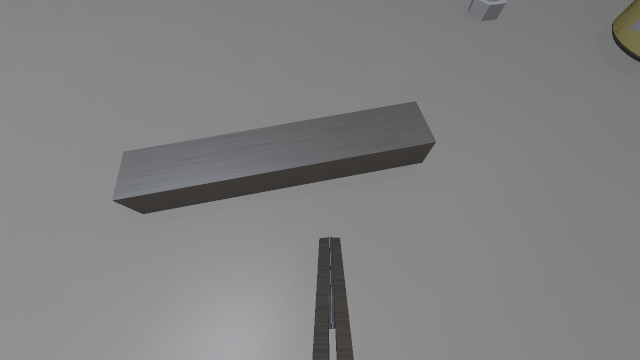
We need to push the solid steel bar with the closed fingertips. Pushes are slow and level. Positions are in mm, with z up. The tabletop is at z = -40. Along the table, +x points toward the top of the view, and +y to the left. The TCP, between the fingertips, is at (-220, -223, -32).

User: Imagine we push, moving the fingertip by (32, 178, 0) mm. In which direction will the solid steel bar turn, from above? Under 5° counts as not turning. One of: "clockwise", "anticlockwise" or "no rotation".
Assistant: no rotation
